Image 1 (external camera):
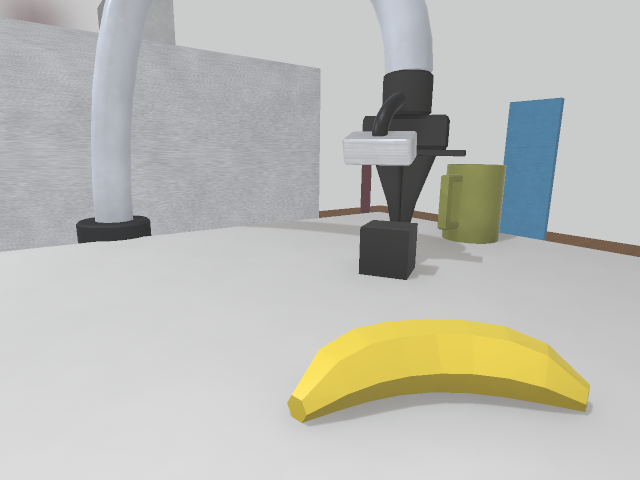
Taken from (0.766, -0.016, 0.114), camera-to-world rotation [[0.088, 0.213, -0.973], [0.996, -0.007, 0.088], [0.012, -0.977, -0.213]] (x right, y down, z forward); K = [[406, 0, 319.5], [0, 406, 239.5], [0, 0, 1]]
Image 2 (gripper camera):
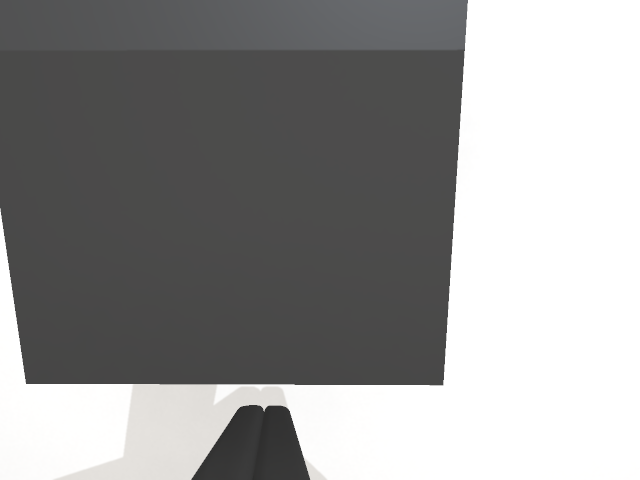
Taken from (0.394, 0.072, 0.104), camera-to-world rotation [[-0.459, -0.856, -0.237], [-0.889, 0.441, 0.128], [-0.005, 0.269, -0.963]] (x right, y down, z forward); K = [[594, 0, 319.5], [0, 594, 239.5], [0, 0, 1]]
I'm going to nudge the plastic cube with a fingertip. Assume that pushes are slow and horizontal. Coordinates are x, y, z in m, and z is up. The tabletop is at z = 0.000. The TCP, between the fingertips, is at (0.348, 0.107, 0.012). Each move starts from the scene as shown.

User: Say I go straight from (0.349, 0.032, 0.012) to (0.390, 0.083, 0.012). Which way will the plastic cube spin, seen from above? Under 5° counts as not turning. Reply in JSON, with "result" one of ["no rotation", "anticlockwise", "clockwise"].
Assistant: {"result": "no rotation"}

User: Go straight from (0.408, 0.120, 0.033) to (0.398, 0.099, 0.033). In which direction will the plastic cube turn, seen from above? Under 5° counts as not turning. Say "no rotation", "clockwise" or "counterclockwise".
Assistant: no rotation

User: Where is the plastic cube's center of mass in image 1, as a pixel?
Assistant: (388, 248)

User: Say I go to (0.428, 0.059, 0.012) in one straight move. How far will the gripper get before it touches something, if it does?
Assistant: About 0.021 m

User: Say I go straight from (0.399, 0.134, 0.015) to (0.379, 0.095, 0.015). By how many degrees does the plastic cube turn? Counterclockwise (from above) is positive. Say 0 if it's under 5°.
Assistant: 35

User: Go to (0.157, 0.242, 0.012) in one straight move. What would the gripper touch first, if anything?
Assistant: The mug

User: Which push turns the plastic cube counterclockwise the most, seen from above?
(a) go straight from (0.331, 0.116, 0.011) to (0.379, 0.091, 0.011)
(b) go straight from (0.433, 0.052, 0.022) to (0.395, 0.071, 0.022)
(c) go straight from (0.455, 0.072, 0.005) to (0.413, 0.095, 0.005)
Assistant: (c)

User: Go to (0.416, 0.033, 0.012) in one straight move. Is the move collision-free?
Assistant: No

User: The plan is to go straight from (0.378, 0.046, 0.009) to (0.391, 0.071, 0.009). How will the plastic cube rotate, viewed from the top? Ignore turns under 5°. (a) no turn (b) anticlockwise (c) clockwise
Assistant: b

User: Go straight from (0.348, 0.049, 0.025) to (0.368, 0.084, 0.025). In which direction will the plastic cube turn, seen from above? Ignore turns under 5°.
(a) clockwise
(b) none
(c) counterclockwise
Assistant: a

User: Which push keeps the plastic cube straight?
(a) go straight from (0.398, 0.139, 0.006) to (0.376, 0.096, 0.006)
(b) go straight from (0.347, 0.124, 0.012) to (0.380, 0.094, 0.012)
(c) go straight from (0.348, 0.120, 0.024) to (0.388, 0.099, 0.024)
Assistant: (b)
